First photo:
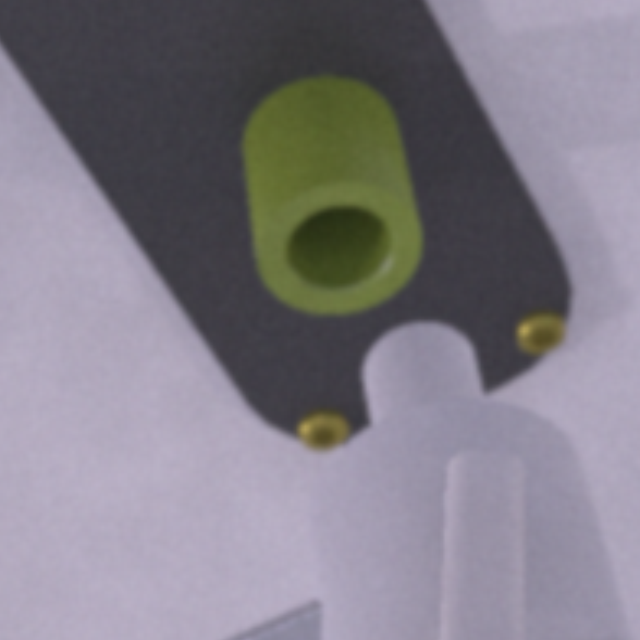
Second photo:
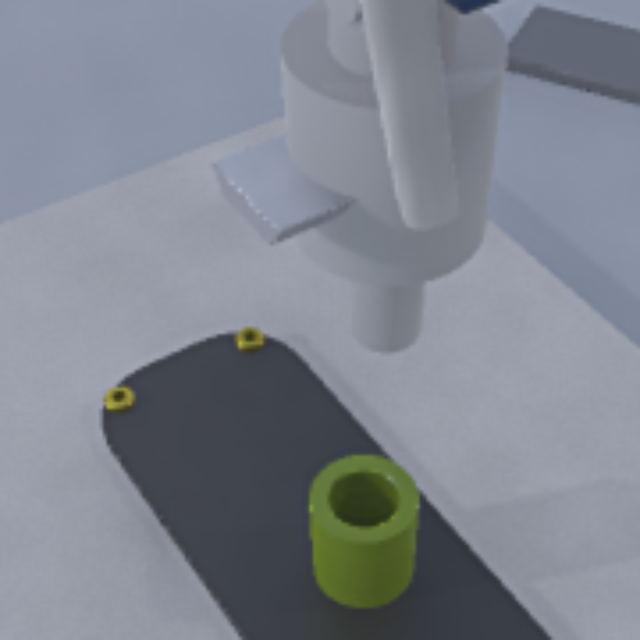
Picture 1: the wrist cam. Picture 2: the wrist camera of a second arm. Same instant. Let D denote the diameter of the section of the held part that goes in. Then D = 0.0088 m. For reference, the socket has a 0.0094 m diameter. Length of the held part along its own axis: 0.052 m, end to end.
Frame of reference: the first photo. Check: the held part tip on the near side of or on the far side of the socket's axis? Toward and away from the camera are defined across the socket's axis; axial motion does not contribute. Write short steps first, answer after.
The first photo: leading end at (418, 363), socket at (340, 249)
The second photo: leading end at (385, 328), socket at (364, 497)
Let g be the gap along the axis, d the offset away from the first photo's camera, and s the offset to the right in the first photo
s ≈ 4.6 mm
In the first photo it looks 9.9 mm out along the axis: 0.63 g + 0.78 d - 0.01 s = 9.9
In the second photo it looks 20.2 mm out along the axis: 0.6 g - 0.76 d + 0.25 s = 20.2
Solving: g = 23.7 mm, d = -6.4 mm
Final answer: near side
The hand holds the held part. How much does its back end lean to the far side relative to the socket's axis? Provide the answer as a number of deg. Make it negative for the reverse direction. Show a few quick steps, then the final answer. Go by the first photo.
Leading end at (418, 363)
10 mm back along its center line: (437, 453)
If it were straight, that would be at (437, 453)
The difference has a component of 0.0 px to the far side
At about 9.78 px/mm, that's 0.0 / 9.78 = 0.0 mm
Its back end leans asin(0.0 / 10) = 0° that way
Final answer: 0
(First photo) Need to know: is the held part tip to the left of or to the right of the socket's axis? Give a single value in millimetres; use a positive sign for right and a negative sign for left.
4.6
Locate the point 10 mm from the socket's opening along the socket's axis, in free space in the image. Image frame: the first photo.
(352, 322)
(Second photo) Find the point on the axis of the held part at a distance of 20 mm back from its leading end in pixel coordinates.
(389, 185)
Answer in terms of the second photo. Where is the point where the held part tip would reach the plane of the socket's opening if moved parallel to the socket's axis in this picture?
(381, 454)
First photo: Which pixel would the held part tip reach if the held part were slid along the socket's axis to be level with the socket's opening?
(380, 183)
